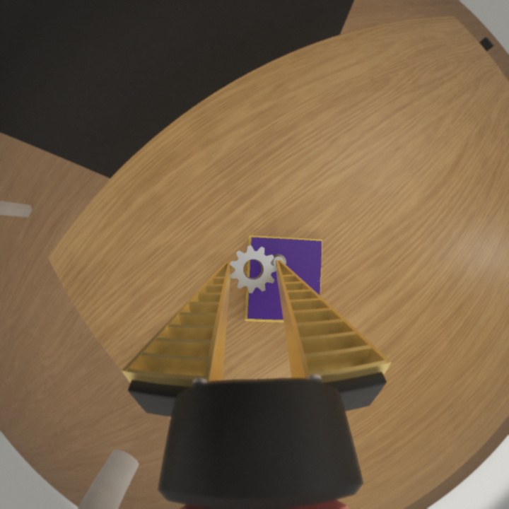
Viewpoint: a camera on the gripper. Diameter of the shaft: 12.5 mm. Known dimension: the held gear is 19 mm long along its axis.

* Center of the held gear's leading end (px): (252, 268)
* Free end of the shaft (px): (278, 261)
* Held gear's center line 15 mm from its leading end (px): (253, 269)
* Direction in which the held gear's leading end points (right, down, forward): [-0.05, 0.04, 1.00]
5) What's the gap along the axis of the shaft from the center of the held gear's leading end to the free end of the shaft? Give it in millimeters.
Can't tell exactly when looking along the axis: probably 0 to 14 mm. A look from the side would settle it.
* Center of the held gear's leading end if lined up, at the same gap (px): (278, 261)
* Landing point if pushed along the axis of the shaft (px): (252, 268)
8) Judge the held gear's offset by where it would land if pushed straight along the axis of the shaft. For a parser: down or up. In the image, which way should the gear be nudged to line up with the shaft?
up
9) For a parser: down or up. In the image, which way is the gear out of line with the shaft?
down
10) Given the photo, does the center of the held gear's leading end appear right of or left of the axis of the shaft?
Left
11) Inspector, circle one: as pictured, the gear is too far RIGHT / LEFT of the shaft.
Left
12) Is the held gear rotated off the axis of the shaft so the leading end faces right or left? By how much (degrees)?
Left, 3°
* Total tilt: 3°
